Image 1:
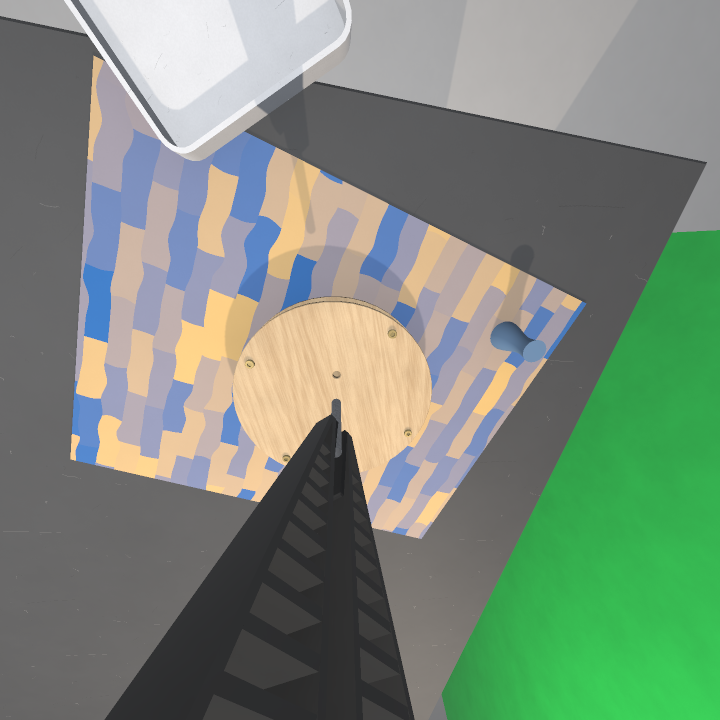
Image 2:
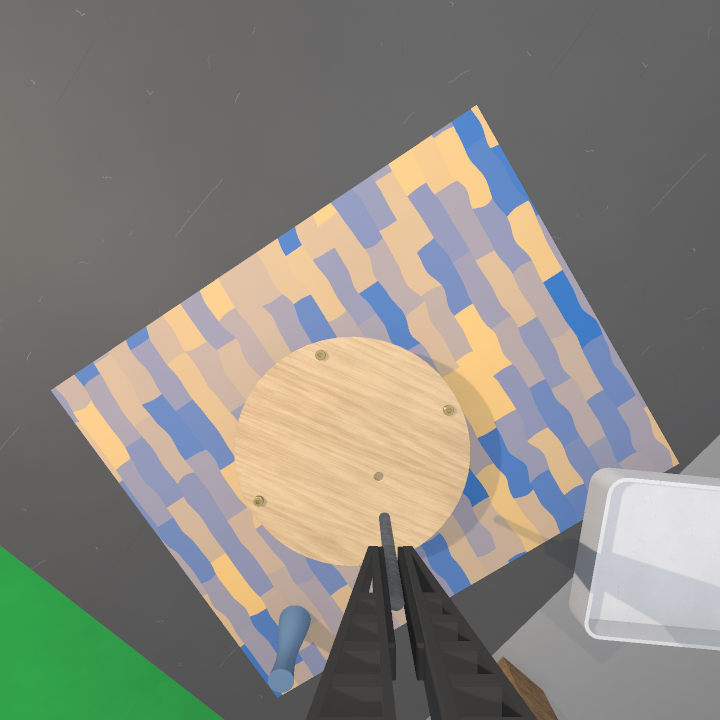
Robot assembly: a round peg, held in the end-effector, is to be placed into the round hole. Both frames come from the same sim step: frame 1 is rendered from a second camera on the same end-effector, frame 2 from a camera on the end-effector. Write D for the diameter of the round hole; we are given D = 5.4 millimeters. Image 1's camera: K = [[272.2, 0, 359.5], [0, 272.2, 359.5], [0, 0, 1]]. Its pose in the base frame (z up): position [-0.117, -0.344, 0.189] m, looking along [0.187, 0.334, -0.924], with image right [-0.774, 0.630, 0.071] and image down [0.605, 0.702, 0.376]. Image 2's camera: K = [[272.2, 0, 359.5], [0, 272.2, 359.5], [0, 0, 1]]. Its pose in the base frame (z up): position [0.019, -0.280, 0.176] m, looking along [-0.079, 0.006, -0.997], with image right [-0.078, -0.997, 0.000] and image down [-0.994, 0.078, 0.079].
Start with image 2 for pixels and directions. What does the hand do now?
It's lined up and straight, so push it straight in.
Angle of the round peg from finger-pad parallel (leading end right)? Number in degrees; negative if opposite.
0
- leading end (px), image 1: (336, 402)
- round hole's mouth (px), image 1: (336, 374)
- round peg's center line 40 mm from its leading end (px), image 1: (335, 452)
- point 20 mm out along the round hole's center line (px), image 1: (336, 388)
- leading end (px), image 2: (384, 517)
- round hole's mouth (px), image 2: (378, 477)
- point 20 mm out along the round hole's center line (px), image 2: (381, 496)
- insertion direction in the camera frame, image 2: [0.00, -0.08, 1.00]
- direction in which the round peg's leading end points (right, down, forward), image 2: [0.00, -0.08, 1.00]
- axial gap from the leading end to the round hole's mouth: 36.6 mm
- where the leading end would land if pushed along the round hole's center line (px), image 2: (378, 477)
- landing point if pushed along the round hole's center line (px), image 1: (336, 374)
